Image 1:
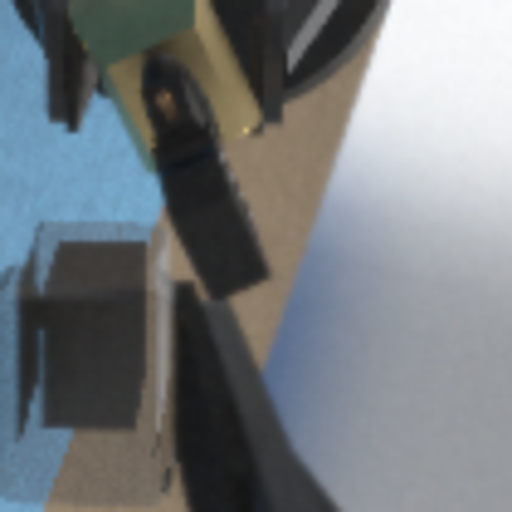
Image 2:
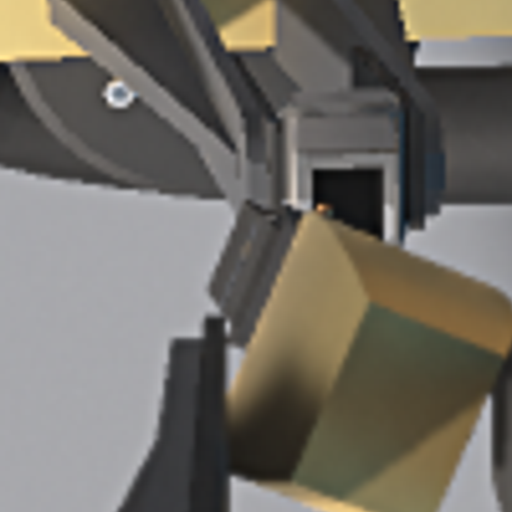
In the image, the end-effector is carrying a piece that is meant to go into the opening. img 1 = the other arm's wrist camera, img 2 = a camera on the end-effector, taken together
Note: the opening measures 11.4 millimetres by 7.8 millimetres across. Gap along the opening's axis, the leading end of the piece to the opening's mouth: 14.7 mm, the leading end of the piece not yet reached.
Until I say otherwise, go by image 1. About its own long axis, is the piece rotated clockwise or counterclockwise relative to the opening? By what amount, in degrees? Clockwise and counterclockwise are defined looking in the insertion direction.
25.1° clockwise
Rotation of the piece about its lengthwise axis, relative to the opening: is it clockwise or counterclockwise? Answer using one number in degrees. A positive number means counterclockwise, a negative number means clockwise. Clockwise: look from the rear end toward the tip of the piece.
-25.1
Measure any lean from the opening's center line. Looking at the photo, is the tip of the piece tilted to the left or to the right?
To the right.
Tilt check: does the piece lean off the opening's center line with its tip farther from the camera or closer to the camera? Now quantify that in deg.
5.5° farther
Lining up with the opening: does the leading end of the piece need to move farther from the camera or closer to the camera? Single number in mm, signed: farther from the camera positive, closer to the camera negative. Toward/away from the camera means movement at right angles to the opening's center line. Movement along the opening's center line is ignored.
2
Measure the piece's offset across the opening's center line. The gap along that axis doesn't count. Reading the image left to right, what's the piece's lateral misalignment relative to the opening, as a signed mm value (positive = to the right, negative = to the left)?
+10 mm
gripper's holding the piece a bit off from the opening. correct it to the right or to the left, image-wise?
to the left
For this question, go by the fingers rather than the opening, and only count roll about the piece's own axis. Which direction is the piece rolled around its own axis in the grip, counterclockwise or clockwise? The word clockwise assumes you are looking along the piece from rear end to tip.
Clockwise
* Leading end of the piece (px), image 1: (221, 250)
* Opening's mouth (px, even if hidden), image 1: (102, 303)
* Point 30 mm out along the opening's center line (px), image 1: (125, 209)
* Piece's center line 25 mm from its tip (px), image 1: (192, 154)
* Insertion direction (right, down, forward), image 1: [-0.12, 0.26, -0.96]
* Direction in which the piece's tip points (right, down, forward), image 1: [0.03, 0.37, -0.93]
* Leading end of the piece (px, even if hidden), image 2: (253, 255)
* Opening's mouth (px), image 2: (348, 219)
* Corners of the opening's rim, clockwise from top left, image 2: (311, 168), (384, 166), (385, 269), (312, 270)
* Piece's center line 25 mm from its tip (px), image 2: (293, 300)
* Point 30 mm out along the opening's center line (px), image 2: (361, 304)
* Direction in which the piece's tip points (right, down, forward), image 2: [-0.12, -0.13, 0.98]
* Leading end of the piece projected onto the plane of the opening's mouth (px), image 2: (253, 216)
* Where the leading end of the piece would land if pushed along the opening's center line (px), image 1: (217, 300)
